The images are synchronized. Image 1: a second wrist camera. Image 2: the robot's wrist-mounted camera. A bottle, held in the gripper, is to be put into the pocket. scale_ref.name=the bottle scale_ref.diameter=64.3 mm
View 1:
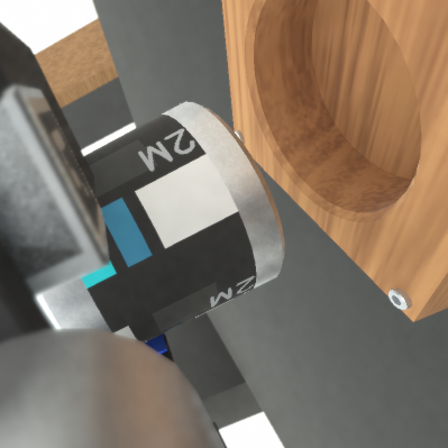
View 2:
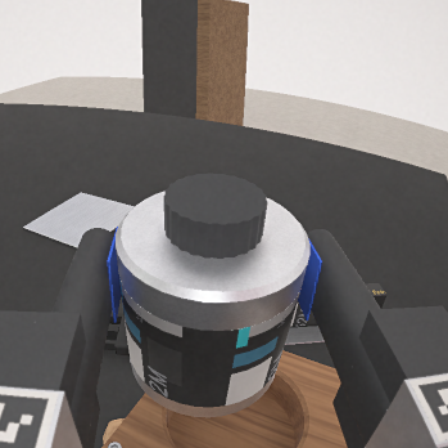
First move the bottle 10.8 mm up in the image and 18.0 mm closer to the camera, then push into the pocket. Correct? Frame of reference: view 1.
Not yet. Swing the bottle's tail end 3° farther from the camera, pivoting on its leading end. Then make that move, and guide it straight in.
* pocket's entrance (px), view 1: (311, 109)
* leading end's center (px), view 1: (226, 191)
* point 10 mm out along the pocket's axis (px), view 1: (276, 126)
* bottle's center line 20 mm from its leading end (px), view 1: (172, 219)
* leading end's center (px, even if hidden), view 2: (204, 355)
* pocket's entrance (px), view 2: (236, 411)
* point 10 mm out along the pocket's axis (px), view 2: (239, 399)
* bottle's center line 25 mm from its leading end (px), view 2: (207, 316)
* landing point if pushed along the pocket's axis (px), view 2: (201, 389)
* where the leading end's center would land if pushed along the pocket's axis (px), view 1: (298, 156)
